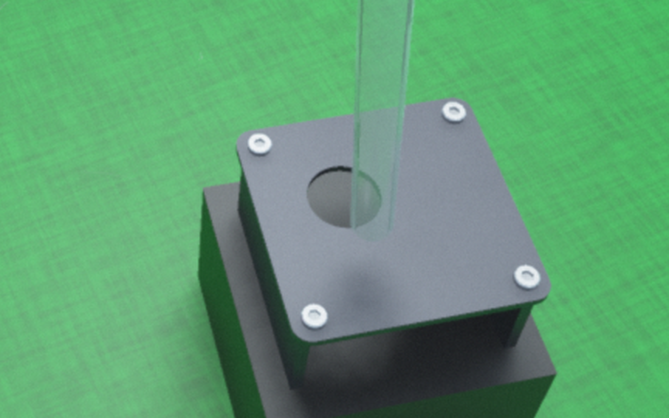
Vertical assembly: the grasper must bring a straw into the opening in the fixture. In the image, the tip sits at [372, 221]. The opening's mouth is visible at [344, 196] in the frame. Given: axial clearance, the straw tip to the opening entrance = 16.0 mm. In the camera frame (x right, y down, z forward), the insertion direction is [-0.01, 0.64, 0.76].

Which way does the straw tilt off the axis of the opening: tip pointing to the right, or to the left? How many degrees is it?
Right, 4.5 deg
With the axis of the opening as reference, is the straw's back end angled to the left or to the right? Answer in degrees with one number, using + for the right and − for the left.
-4.5
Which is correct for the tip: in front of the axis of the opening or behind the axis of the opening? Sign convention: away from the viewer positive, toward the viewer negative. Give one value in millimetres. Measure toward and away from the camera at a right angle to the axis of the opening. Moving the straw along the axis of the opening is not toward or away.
-16
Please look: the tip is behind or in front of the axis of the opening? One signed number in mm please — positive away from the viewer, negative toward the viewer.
-16
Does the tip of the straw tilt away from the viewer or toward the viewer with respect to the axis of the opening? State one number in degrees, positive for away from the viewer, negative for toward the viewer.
8.0
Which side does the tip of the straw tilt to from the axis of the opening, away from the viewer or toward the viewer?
Away
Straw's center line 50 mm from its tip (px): [379, 105]
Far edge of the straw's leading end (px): [375, 203]
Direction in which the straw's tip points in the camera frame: [0.10, 0.55, 0.83]
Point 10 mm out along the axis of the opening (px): [349, 172]
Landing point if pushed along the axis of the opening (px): [363, 259]
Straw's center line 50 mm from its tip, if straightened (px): [405, 81]
